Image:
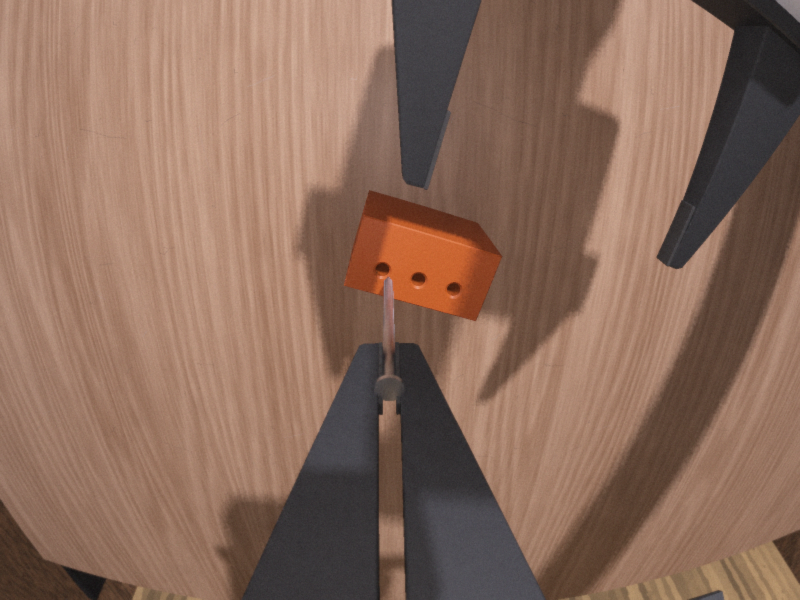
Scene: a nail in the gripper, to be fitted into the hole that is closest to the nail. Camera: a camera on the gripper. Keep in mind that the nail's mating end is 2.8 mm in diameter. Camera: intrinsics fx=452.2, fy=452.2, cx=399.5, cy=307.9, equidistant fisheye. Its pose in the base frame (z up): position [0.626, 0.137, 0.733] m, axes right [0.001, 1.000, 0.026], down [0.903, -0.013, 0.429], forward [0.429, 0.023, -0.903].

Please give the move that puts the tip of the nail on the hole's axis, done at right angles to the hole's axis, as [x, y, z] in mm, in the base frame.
[-1.5, -1.8, 0.0]
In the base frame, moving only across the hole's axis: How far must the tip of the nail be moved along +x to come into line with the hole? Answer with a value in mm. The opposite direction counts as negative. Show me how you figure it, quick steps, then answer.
Move right ≈ -1.9 mm, along [0.02, 1.00, 0.00]
Move farther from the camera ≈ -1.5 mm, along [1.00, -0.02, 0.00]
x: -1.9 × 0.02 + -1.5 × 1.0 = -1.5 mm
=> -1.5
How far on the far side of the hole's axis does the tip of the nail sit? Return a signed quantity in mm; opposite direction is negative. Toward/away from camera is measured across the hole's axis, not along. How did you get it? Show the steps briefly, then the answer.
Leading end at (388, 276), hole at (382, 270)
Gap along the axis ≈ 1.6 mm
Pushed straight in, it lands at (388, 275)
Its miss has a component of 4.6 px farther from the camera
Scale that way ≈ 3.03 px/mm
Offset = 4.6 / 3.03 = 1.5 mm
=> 1.5
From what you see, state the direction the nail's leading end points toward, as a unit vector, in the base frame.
[-0.05, 0.00, -1.00]
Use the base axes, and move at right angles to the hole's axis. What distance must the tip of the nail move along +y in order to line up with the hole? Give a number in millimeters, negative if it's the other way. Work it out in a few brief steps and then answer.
Move right ≈ -1.9 mm, along [0.02, 1.00, 0.00]
Move farther from the camera ≈ -1.5 mm, along [1.00, -0.02, 0.00]
y: -1.9 × 1.0 + -1.5 × -0.02 = -1.9 mm
=> -1.9
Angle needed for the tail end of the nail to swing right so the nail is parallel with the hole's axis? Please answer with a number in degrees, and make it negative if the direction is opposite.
0
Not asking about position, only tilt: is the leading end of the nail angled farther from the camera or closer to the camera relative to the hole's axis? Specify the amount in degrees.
3° closer
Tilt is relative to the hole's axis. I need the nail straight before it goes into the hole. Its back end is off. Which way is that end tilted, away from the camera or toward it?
Away from the camera.
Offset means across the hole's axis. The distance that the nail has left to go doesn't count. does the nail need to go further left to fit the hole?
yes
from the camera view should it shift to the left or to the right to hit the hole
to the left
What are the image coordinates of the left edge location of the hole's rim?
(375, 270)
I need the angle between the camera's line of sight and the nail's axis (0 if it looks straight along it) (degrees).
24
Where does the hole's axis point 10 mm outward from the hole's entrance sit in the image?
(381, 282)
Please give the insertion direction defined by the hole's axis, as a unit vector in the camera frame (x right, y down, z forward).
[-0.03, -0.43, 0.90]
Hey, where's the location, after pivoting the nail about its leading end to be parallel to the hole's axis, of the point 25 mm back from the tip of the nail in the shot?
(388, 312)
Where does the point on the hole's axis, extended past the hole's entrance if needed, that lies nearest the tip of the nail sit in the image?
(382, 272)
